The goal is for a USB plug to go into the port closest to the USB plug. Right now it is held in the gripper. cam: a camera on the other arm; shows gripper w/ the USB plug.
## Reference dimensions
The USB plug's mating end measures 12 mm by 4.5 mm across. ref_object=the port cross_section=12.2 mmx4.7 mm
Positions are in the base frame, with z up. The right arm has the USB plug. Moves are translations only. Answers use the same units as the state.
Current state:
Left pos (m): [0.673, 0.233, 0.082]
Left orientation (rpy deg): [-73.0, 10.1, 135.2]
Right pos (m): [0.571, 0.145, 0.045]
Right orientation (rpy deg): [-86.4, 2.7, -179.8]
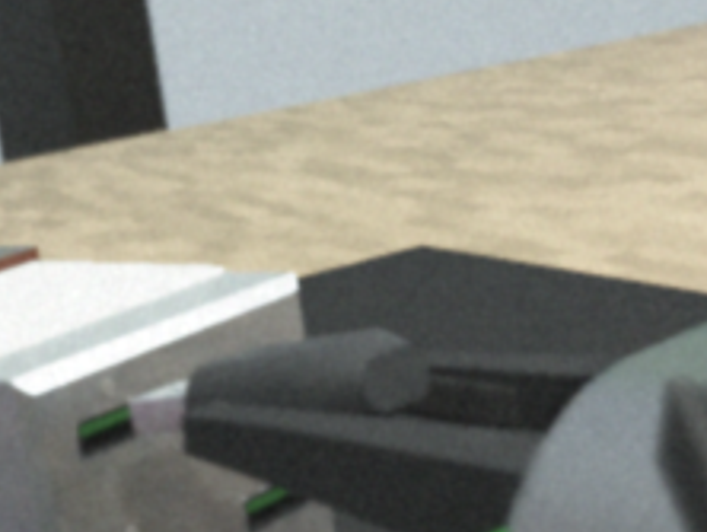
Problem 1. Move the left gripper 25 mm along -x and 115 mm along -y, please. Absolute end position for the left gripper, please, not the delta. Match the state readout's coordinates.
[0.648, 0.118, 0.082]
